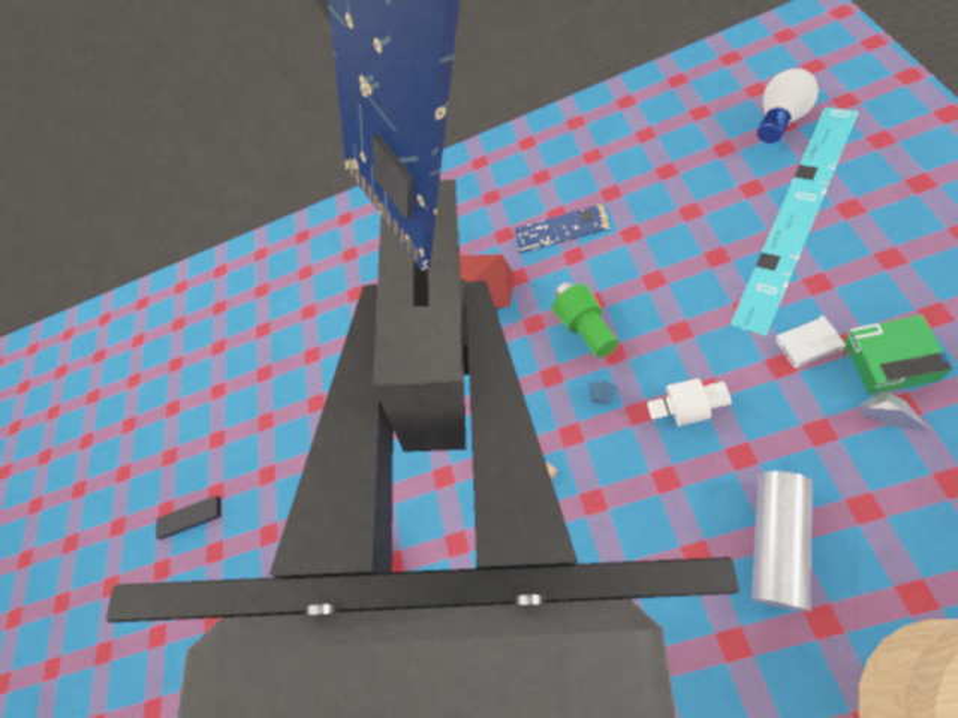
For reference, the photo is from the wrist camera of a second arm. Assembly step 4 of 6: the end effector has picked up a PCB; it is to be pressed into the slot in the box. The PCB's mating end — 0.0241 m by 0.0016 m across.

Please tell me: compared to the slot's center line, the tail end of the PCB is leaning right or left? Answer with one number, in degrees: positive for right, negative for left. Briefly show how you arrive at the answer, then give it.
Tip at (386, 216)
30 mm back along its center line: (384, 55)
If it were straight, that would be at (349, 51)
The difference has a component of 33.6 px right
At about 8.47 px/mm, that's 33.6 / 8.47 = 4.0 mm
Its tail end leans asin(4.0 / 30) = 8° that way, so its tip points left
Final answer: 8

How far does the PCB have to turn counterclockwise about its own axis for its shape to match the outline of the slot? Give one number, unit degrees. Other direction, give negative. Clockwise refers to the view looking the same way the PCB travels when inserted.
-33

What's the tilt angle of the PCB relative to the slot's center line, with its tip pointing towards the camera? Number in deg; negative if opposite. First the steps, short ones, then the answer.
If it were straight, the PCB would be seen about 40° from end-on
It's seen about 38° from end-on
Its tail end leans 40 - 38 = 2° towards the camera, so its tip points away from the camera
Final answer: -2

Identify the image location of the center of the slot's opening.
(420, 247)

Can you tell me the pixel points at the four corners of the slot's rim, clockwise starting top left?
(414, 194), (428, 194), (428, 306), (413, 306)

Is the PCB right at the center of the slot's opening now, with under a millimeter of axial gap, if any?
No

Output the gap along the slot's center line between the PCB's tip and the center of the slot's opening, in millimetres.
10.5 mm

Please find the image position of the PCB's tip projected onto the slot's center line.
(415, 210)

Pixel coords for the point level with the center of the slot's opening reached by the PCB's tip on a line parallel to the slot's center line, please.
(395, 254)
